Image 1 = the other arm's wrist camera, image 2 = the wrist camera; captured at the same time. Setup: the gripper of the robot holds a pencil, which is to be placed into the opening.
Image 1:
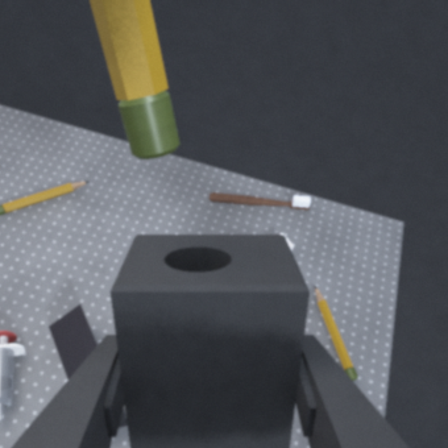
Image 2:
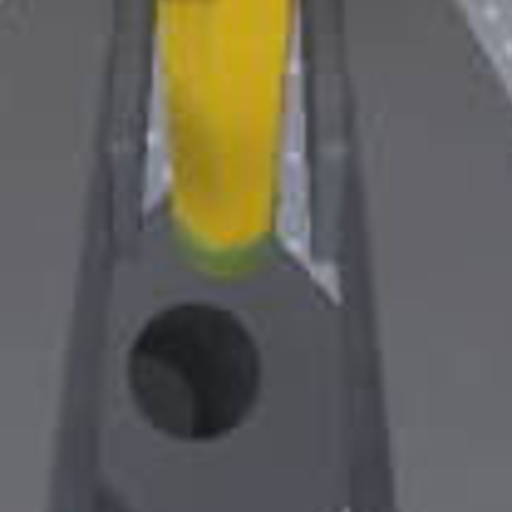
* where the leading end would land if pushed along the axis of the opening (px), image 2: [189, 269]
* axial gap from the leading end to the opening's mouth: 22 mm
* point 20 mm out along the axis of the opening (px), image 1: [196, 169]
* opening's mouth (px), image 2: [195, 370]

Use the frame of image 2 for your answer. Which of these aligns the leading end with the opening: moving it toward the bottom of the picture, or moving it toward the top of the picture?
down
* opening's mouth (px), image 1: [197, 258]

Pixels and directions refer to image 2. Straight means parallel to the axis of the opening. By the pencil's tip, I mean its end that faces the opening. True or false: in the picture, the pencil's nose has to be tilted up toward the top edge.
True

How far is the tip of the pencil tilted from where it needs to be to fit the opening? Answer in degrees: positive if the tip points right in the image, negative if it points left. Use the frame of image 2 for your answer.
+11.2°

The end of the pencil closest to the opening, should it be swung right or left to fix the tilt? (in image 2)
It should be swung left.
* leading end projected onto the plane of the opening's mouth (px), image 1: [162, 247]
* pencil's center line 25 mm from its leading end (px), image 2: [226, 157]
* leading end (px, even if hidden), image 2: [225, 230]
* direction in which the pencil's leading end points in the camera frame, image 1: [0.18, 0.79, 0.58]
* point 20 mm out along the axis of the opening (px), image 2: [229, 345]
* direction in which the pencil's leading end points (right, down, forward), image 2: [-0.02, 0.47, 0.88]
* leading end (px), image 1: [156, 152]
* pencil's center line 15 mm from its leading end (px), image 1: [138, 77]

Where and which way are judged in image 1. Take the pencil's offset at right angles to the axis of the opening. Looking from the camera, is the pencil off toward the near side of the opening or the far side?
Far side

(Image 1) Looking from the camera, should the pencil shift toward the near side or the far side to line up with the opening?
Near side
